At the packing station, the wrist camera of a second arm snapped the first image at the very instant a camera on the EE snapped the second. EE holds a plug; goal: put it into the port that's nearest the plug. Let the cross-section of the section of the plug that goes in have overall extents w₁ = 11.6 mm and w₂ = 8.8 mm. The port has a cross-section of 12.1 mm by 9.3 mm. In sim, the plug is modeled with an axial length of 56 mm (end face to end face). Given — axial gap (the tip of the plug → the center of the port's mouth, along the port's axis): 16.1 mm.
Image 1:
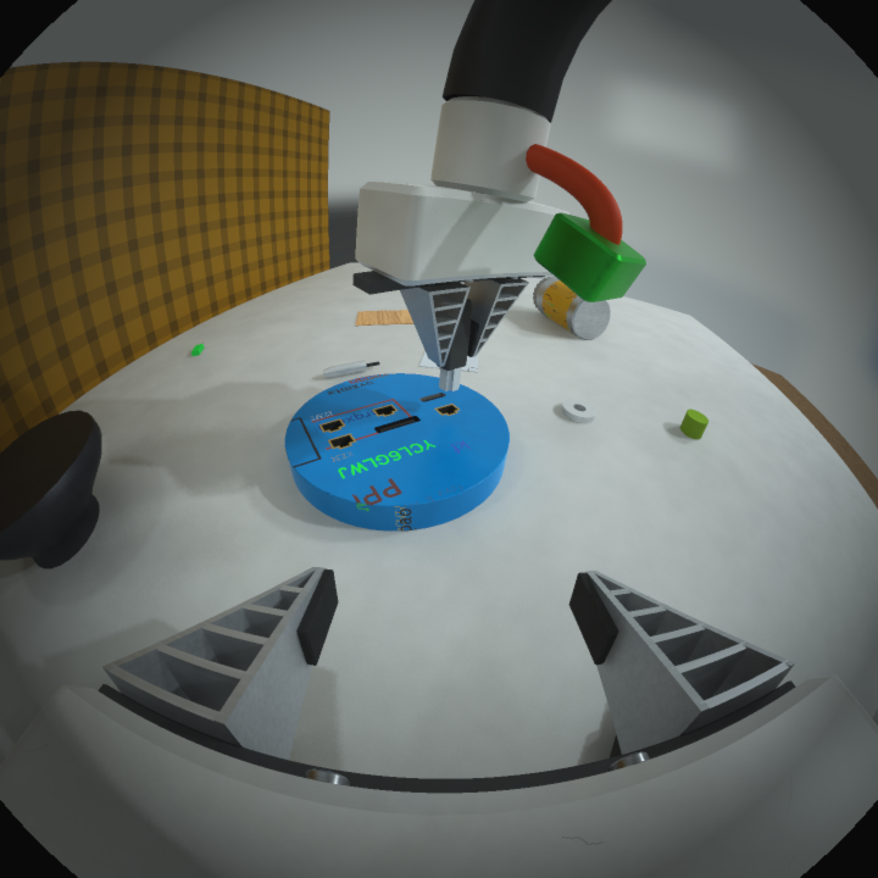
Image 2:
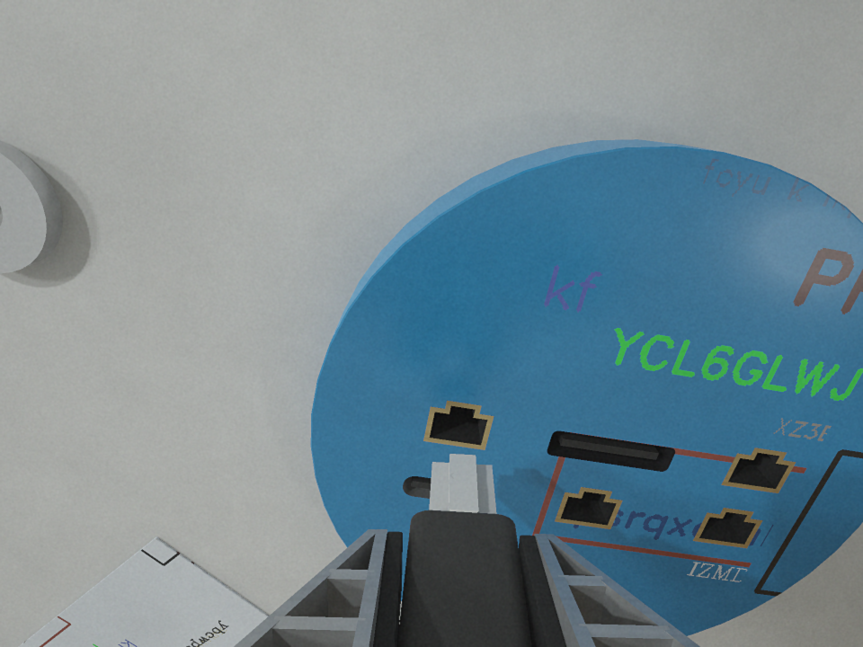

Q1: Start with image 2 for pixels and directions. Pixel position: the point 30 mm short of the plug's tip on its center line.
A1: (462,617)
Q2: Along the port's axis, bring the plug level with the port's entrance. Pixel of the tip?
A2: (457,428)
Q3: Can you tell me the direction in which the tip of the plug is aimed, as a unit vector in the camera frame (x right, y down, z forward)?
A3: [0.05, -0.41, 0.91]
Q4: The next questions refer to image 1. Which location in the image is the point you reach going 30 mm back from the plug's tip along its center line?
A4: (453,342)
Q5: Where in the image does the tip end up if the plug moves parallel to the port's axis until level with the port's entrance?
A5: (447,409)
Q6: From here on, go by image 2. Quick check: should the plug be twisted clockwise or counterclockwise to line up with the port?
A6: clockwise
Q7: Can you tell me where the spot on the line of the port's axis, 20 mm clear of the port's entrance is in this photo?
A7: (462,490)
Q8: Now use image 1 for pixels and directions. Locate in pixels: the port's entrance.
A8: (447,409)
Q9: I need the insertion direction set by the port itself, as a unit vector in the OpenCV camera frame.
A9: [-0.05, 0.81, 0.59]
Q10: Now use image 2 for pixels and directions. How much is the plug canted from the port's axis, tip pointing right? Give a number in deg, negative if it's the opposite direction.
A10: +2
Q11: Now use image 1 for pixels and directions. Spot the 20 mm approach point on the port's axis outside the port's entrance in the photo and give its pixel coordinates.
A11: (449,382)
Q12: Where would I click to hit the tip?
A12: (449,387)
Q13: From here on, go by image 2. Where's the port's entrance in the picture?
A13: (458,428)
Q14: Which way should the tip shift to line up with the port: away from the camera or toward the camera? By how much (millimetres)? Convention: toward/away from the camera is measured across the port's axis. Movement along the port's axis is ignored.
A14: away, 0.1 mm
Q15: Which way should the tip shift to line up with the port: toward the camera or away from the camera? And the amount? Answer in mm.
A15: away, 0.1 mm
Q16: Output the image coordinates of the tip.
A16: (461,476)
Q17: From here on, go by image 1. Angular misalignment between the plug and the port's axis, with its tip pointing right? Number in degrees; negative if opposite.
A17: -1
